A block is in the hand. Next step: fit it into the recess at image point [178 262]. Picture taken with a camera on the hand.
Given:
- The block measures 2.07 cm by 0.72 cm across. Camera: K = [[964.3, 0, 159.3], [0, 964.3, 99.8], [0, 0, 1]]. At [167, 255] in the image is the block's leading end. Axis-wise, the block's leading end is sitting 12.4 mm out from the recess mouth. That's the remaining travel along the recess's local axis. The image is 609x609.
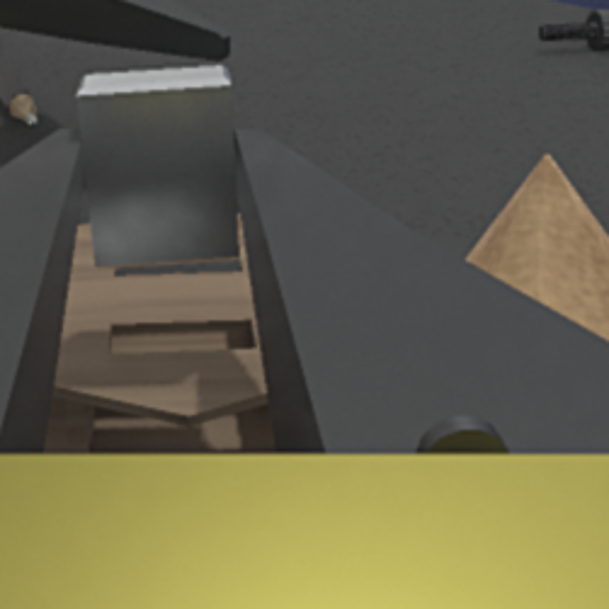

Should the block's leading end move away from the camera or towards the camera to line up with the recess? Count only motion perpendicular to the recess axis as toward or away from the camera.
away
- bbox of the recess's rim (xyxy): [114, 249, 243, 276]
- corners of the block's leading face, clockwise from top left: [103, 251], [231, 242], [234, 260], [101, 268]
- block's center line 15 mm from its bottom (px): [160, 160]
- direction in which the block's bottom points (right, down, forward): [0.07, 0.95, 0.31]
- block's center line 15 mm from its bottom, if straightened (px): [164, 159]
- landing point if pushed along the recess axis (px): [170, 330]
